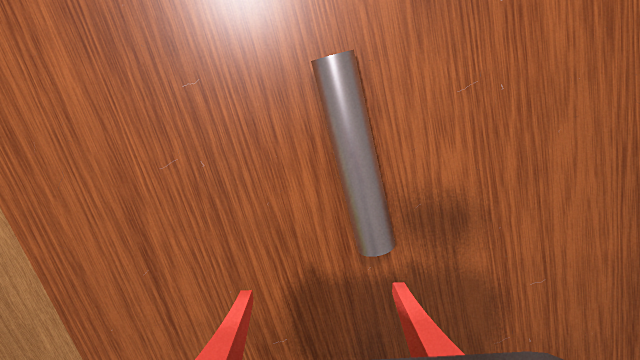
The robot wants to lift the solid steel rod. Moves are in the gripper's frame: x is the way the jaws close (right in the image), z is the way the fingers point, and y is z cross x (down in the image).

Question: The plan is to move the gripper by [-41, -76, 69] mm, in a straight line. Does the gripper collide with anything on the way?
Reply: No
